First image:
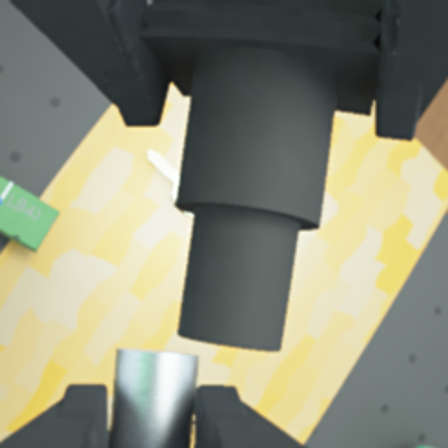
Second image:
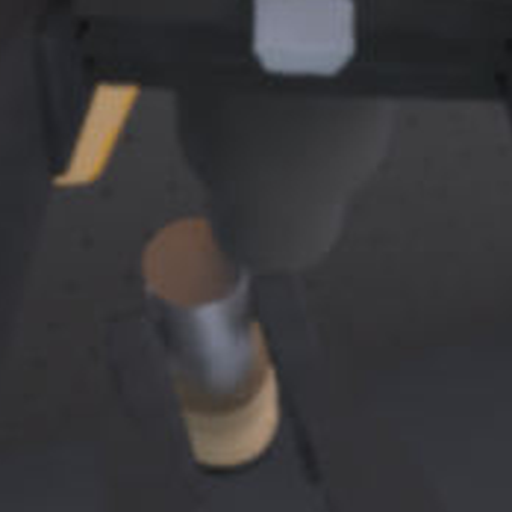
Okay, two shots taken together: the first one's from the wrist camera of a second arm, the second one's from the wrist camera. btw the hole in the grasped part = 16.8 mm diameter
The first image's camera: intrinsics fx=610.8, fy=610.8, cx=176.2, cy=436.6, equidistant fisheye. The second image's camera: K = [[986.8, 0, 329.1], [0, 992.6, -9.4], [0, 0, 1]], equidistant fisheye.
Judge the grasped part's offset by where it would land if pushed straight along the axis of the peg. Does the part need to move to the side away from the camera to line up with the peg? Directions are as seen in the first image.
No

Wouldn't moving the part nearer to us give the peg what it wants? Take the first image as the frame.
Yes

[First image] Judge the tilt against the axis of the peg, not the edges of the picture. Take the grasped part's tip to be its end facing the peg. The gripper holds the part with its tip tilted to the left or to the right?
The tip is tilted to the left.

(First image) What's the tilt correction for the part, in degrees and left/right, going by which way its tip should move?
3° right

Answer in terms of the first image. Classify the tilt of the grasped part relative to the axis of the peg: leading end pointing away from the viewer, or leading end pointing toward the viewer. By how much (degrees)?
4° away

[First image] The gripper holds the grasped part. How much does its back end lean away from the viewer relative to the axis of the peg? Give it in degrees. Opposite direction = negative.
-4

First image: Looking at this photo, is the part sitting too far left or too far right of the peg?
It's sitting too far right.

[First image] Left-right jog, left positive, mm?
13.1 mm

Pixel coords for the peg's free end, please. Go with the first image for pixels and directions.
(157, 351)

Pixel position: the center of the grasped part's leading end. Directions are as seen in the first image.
(228, 343)

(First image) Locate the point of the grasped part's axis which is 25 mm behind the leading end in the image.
(247, 214)

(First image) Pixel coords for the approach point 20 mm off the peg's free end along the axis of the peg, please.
(167, 244)

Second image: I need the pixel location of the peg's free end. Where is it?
(194, 262)

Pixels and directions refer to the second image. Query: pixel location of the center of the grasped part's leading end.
(274, 215)

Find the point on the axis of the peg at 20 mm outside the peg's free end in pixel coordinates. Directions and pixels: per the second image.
(181, 184)

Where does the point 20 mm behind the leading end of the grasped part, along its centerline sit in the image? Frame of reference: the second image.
(280, 140)

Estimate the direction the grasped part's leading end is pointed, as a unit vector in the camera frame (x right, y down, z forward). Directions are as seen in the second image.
[-0.09, 0.68, 0.73]

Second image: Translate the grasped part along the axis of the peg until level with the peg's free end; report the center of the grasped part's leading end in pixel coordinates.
(274, 225)

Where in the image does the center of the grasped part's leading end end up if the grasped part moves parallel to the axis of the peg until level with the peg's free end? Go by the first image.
(227, 357)
